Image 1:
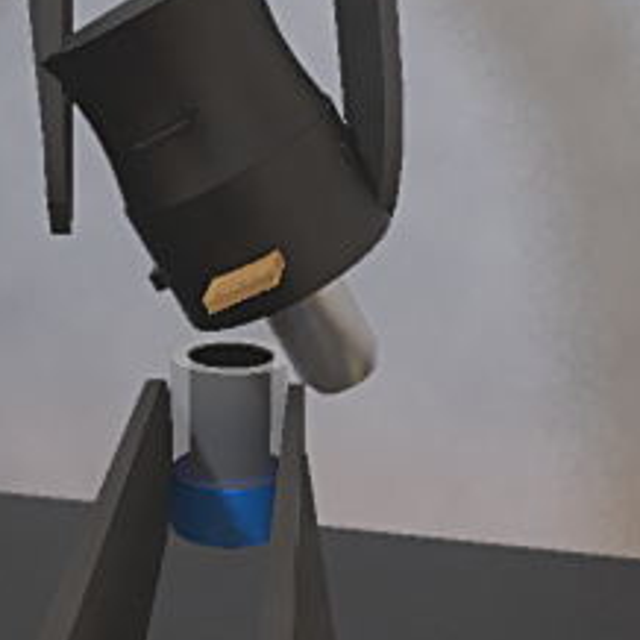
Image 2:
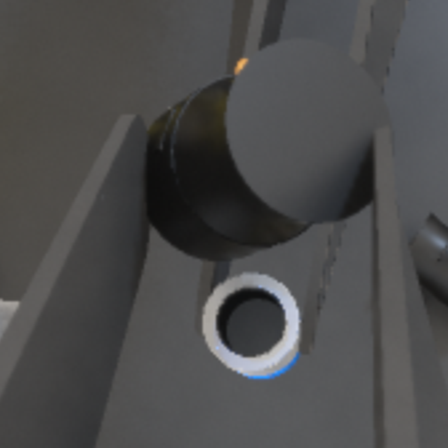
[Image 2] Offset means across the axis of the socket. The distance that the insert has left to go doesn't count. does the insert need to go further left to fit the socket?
no
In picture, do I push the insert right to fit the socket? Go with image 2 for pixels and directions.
Yes
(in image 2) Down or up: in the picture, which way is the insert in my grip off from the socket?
up
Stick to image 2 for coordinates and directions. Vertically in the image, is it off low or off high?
High
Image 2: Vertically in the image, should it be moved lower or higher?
Lower
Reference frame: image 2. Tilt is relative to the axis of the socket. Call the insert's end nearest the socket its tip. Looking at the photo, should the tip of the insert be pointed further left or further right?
It should be pointed further right.
